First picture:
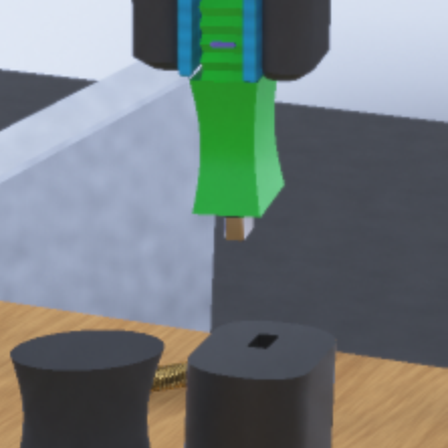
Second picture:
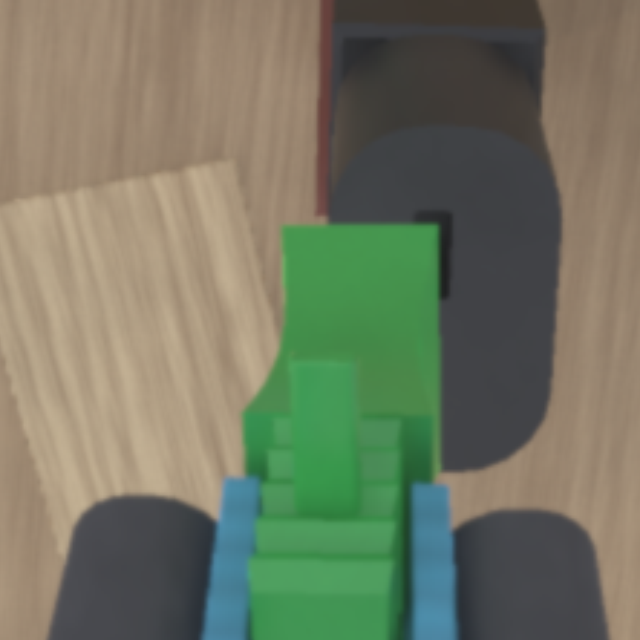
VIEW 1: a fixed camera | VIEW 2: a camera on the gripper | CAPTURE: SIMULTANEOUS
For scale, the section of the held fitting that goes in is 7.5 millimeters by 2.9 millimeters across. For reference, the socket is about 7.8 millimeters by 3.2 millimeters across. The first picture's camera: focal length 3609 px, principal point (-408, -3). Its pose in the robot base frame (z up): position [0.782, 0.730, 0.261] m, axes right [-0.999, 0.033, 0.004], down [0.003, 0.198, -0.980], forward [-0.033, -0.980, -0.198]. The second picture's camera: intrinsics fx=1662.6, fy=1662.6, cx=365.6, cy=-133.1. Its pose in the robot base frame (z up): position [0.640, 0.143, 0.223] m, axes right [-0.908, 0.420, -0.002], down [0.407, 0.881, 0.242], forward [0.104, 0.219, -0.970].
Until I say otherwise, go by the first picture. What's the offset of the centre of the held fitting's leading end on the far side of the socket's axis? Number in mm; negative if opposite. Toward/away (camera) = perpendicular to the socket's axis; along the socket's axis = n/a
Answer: +5.0
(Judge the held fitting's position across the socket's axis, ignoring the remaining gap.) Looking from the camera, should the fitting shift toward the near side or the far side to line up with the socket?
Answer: Near side
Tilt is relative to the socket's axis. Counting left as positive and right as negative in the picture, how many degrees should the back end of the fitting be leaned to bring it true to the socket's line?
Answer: -3°
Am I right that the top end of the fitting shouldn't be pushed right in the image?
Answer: No
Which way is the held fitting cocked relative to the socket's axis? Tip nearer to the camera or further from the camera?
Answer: Further
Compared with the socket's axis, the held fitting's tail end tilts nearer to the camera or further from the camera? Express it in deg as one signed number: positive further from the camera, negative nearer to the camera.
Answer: -2
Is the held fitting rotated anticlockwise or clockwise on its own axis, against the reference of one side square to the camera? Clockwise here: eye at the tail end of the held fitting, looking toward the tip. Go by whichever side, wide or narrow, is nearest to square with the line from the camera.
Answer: Clockwise
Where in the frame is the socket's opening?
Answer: (263, 341)
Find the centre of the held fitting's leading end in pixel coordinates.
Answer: (239, 233)
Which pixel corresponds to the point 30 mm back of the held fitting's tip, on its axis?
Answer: (235, 44)
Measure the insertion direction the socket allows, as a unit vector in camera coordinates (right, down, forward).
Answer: [0.00, 0.98, 0.20]
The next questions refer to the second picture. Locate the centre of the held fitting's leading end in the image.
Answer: (366, 305)
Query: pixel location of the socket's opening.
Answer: (431, 255)
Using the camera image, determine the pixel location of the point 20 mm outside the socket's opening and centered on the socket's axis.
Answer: (442, 392)
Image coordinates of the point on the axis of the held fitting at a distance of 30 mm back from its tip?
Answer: (337, 604)
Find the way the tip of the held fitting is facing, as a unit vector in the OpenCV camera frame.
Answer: [0.05, -0.28, 0.96]
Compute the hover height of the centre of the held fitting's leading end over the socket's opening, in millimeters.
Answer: 15.4 mm
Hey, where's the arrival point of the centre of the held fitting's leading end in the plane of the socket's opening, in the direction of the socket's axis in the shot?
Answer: (366, 209)
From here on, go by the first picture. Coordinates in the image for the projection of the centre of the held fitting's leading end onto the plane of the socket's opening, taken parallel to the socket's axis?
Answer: (235, 330)
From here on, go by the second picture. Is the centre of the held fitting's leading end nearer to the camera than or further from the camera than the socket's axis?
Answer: Nearer
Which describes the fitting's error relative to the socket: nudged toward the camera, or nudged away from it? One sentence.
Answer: It's nudged toward the camera.
